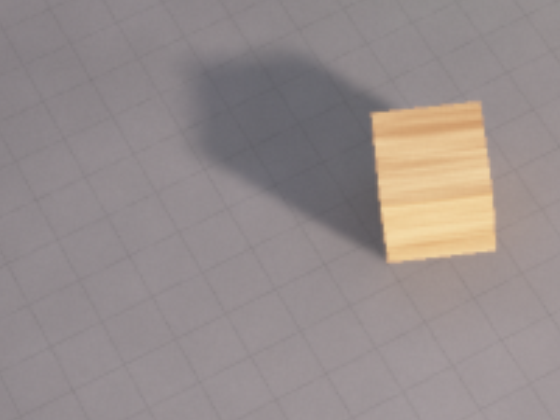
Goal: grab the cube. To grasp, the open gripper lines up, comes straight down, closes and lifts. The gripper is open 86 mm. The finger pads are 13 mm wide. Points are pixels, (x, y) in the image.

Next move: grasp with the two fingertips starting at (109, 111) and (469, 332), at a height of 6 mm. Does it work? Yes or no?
No
